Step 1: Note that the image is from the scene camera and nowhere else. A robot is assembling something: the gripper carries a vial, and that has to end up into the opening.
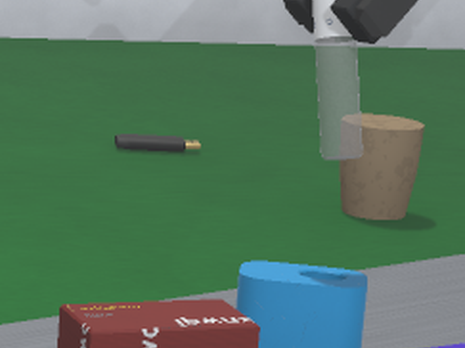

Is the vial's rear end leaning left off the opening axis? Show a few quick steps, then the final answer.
Tip at x=342, y=157
30 mm back along its center line: x=335, y=41
If it were straight, that would be at x=353, y=40
The difference has a component of 18.1 px left
At about 3.95 px/mm, that's 18.1 / 3.95 = 4.6 mm
Its rear end leans asin(4.6 / 30) = 9° that way, so its tip points right
Answer: Yes
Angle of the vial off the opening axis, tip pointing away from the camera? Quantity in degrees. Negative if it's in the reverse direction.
-13
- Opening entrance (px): x=322, y=274
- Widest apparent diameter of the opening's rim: 47 px
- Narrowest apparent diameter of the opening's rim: 8 px
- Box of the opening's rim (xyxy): [299, 270, 346, 279]
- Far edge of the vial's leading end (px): x=342, y=159
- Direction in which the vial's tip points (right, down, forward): [0.05, 1.00, -0.06]
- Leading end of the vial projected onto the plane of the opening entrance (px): x=329, y=279
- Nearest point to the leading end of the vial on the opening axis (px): x=334, y=154
